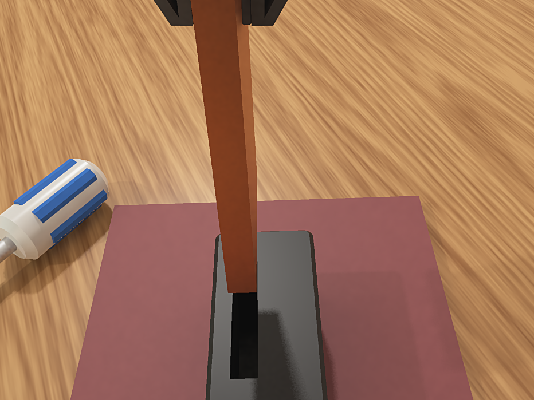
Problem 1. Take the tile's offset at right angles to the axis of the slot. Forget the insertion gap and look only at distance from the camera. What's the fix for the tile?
Move it toward the camera.

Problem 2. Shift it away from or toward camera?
Toward

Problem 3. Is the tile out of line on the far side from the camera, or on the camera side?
On the far side from the camera, 4.6 mm.

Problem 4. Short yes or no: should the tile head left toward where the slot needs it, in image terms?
Yes

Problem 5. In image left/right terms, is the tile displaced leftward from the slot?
No

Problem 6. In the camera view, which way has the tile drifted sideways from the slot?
To the right
